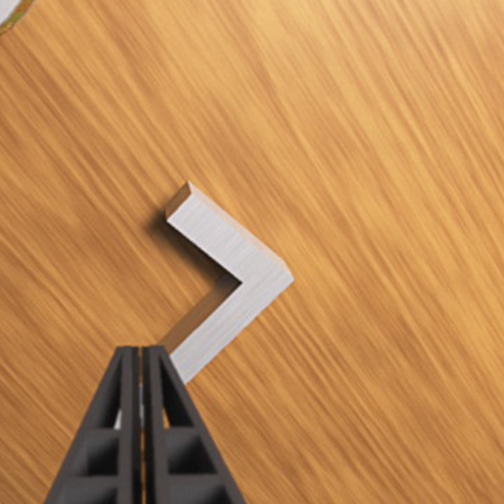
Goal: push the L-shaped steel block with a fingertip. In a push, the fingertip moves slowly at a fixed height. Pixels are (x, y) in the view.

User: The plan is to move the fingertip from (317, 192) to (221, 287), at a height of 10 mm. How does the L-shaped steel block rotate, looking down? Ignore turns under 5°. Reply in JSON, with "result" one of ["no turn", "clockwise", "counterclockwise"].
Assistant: {"result": "no turn"}
